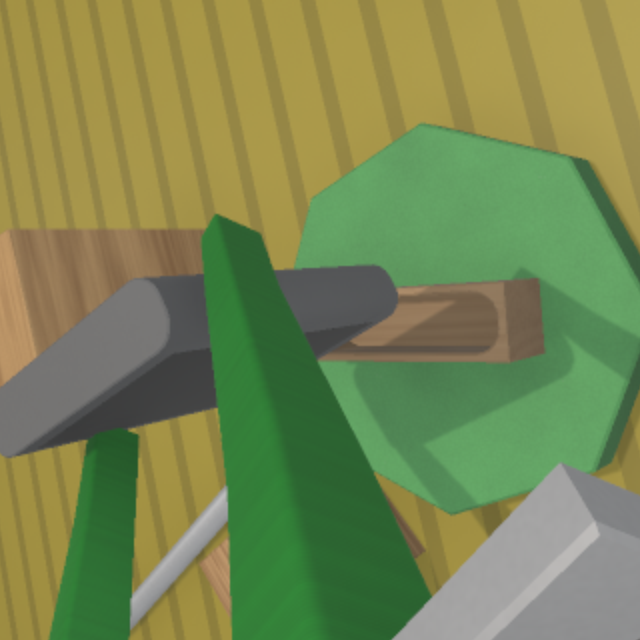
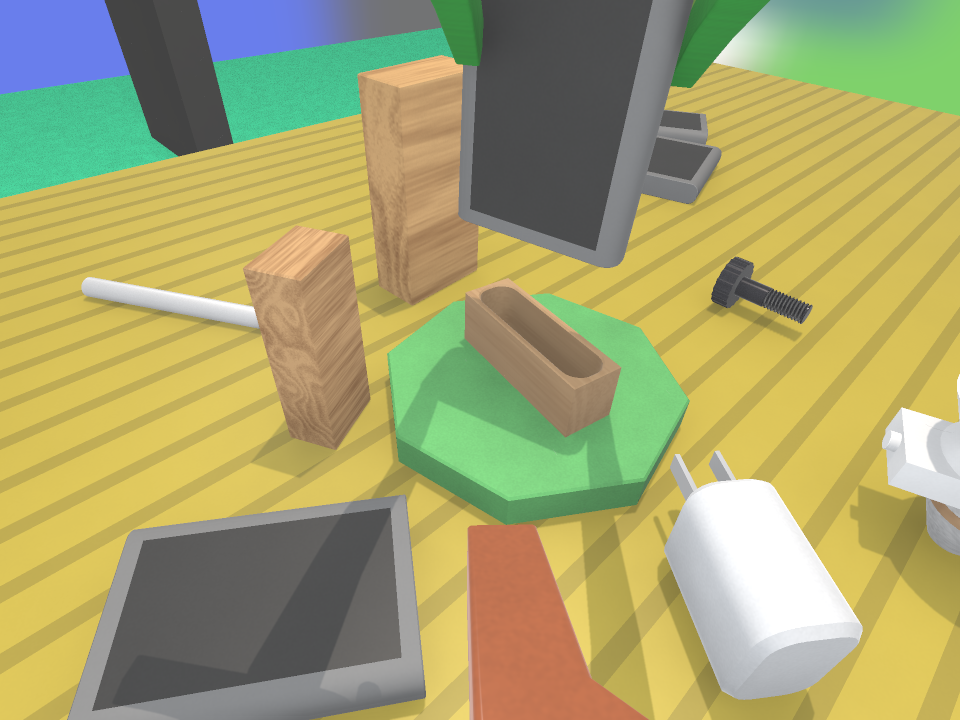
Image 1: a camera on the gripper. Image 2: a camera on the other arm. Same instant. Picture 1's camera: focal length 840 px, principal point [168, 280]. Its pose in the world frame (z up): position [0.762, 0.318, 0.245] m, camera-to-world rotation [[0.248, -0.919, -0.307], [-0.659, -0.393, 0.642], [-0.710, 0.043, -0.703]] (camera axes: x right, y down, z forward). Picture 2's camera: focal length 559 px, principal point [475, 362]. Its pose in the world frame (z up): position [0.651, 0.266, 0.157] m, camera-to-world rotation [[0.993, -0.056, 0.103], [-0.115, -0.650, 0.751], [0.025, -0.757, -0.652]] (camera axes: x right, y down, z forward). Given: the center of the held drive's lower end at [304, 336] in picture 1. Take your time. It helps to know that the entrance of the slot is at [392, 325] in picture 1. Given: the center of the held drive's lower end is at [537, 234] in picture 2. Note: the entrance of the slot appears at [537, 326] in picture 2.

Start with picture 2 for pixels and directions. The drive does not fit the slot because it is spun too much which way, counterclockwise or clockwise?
counterclockwise
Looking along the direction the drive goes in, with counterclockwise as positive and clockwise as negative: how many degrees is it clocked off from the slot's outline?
26°
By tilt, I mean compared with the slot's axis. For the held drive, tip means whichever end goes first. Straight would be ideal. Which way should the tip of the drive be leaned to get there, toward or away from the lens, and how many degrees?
Toward the lens, 2°
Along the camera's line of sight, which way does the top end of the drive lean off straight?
Toward the camera
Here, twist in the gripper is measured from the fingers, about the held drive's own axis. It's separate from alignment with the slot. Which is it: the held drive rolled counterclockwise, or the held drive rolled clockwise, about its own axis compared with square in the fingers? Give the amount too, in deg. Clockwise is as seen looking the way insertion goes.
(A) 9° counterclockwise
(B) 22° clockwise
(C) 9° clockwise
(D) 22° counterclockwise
B
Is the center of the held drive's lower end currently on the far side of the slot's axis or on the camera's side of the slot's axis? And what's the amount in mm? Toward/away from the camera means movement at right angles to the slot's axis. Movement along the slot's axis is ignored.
3.8 mm to the far side
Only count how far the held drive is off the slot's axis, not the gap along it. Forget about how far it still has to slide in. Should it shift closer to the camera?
Yes
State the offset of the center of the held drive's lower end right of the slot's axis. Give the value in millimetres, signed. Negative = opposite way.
-3.5
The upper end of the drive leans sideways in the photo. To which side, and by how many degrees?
Right, 2°
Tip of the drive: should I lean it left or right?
Right.
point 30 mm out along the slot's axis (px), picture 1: [330, 334]
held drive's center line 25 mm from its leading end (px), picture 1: [244, 346]
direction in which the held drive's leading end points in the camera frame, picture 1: [0.68, -0.04, 0.74]
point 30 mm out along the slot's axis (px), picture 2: [546, 251]
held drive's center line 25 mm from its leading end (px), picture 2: [548, 158]
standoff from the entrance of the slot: 33.9 mm
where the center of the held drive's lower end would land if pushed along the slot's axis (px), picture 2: [528, 318]
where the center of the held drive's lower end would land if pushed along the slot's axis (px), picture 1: [376, 325]
